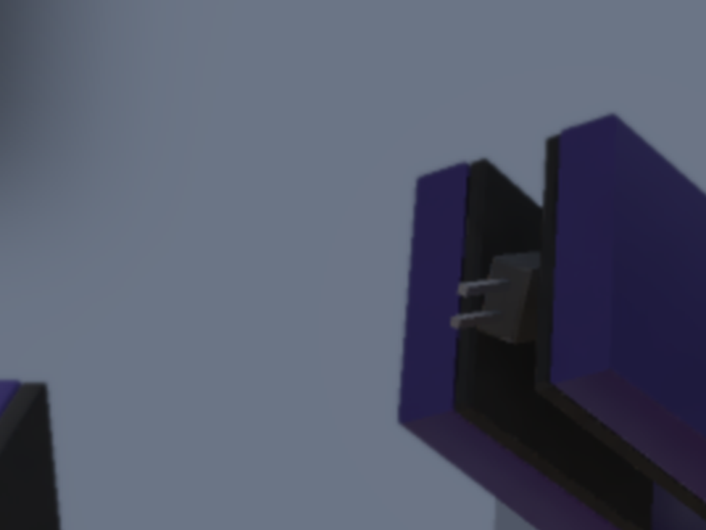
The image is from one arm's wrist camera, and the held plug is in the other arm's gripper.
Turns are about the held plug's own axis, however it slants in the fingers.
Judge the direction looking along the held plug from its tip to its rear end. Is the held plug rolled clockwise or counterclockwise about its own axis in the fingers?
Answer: Clockwise
